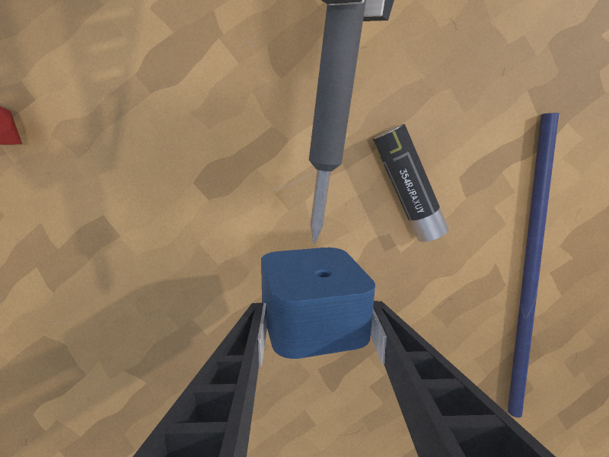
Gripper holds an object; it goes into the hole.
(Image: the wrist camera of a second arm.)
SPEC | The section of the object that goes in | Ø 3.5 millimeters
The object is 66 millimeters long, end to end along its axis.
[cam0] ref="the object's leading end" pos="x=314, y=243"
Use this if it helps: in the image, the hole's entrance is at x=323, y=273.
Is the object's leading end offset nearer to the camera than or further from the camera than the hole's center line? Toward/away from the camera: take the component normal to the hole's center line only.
Nearer

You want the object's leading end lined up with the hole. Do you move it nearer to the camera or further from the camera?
Further

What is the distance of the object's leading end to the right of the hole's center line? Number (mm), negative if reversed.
-3

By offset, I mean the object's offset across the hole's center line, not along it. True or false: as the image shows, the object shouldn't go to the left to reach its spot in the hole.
True

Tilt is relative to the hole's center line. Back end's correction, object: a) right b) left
b

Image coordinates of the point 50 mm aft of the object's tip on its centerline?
x=341, y=40

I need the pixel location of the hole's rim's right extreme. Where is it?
x=329, y=273

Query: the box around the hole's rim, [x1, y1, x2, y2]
[316, 270, 329, 276]

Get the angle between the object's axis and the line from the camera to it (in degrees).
69°

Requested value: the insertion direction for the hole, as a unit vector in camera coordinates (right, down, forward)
[-0.02, 0.94, 0.33]

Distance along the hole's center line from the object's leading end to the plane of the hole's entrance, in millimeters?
12 mm

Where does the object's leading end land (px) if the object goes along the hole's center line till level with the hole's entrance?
x=313, y=280
